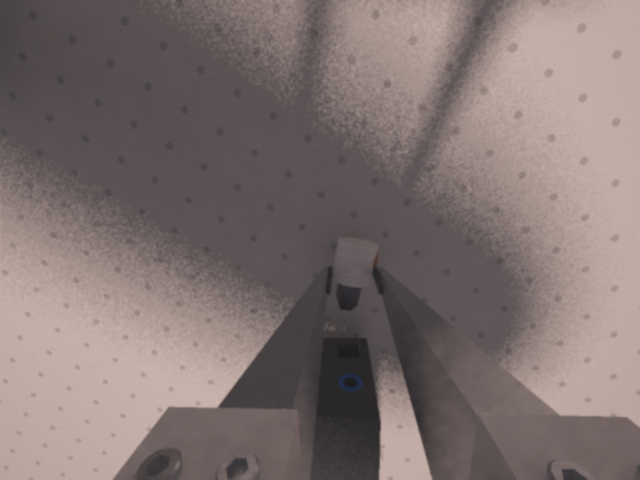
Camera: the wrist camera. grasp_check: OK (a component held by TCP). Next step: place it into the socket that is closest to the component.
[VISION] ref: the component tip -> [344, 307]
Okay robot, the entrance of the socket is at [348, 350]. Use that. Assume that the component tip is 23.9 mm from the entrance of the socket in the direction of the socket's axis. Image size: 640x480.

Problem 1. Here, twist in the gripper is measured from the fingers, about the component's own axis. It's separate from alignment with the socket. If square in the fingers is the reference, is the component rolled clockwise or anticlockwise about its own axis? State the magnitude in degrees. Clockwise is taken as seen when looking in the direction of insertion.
8° anticlockwise
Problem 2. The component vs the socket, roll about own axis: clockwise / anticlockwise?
anticlockwise
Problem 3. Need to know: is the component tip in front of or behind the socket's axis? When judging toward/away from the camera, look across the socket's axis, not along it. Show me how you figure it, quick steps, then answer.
Tip at [344, 307], socket at [348, 350]
Gap along the axis ≈ 23.9 mm
Pushed straight in, it lands at [345, 345]
Its miss has a component of 4.3 px away from the viewer
Scale that way ≈ 1.1 px/mm
Offset = 4.3 / 1.1 = 3.9 mm
So: behind
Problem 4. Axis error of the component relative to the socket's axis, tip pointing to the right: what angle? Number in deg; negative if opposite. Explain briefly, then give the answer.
Tip at [344, 307]
30 mm back along its center line: [355, 256]
If it were straight, that would be at [344, 254]
The difference has a component of 11.5 px to the right
At about 1.93 px/mm, that's 11.5 / 1.93 = 6.0 mm
Its tail end leans asin(6.0 / 30) = 12° that way, so its tip points to the left
So: -12
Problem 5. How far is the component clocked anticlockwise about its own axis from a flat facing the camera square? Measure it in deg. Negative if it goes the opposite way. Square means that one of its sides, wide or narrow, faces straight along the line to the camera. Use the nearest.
14
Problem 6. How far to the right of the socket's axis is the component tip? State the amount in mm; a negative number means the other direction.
-2.0
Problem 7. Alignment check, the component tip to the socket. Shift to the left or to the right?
right
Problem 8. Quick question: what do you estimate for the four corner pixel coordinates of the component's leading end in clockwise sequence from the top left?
[338, 304], [349, 305], [350, 310], [340, 309]
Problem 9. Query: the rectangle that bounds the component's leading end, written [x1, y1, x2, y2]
[338, 304, 350, 310]
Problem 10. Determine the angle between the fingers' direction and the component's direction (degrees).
89
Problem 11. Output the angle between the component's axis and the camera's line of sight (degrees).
63
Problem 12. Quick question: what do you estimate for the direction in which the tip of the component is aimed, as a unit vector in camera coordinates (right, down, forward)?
[-0.17, 0.95, 0.26]
